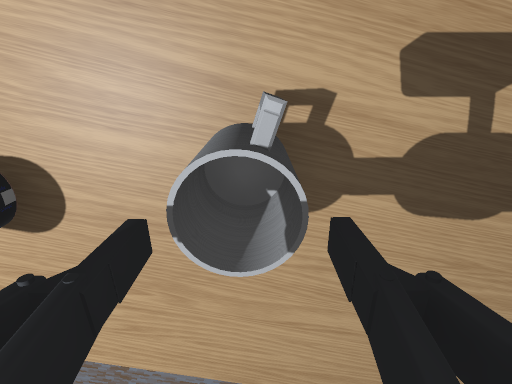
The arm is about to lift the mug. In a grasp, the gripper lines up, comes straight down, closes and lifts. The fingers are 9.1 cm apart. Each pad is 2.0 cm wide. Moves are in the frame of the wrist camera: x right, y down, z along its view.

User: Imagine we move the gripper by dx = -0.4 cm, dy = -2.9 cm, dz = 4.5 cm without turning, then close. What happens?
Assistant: It's held firmly, and lifts cleanly.

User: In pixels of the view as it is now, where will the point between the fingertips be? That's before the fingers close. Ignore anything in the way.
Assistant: (237, 182)

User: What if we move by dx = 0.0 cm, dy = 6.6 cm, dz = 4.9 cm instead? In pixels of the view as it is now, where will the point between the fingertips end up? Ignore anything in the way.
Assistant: (243, 319)

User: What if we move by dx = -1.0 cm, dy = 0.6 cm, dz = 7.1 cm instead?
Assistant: (231, 227)
